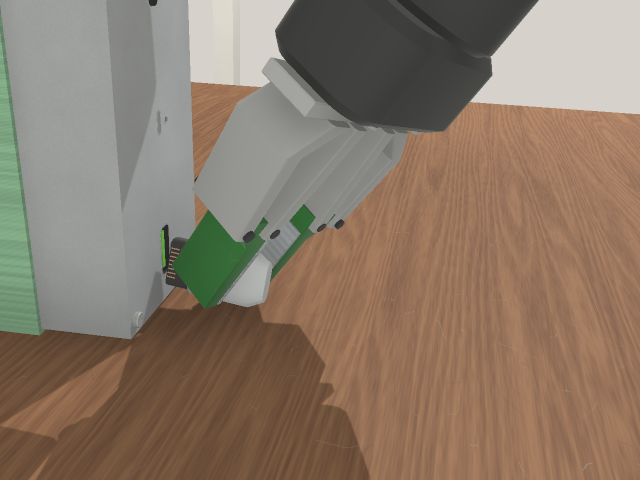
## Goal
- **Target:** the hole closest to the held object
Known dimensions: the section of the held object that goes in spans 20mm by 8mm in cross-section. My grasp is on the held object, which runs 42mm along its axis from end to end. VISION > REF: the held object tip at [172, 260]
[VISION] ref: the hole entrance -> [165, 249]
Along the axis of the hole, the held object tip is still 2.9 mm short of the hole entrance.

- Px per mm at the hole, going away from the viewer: 0.9
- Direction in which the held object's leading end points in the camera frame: [-0.96, -0.21, 0.18]
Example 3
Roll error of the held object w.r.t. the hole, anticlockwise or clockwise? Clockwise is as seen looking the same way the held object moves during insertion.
Clockwise
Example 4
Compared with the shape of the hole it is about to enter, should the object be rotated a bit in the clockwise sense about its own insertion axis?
No
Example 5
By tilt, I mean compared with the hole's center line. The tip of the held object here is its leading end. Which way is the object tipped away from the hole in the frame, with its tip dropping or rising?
rising
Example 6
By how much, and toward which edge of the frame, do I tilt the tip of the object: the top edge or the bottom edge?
7° toward the bottom edge
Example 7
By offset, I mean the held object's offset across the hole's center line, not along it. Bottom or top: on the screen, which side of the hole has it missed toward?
bottom
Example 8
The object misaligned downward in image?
Yes
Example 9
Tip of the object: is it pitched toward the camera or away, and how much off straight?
Away, 2°
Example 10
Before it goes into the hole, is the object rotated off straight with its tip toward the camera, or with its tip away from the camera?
It's rotated with its tip away from the camera.
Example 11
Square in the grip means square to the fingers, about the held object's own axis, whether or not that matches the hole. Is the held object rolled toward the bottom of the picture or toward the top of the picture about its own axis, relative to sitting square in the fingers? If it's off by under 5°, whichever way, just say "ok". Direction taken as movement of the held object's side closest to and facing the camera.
ok
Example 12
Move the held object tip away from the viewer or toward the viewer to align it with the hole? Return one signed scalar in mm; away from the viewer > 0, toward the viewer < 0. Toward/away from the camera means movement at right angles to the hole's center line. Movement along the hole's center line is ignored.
-2
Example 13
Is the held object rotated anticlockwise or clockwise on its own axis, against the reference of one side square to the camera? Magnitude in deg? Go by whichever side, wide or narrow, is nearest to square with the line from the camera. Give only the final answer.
Anticlockwise, 14°
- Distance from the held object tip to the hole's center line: 5 mm
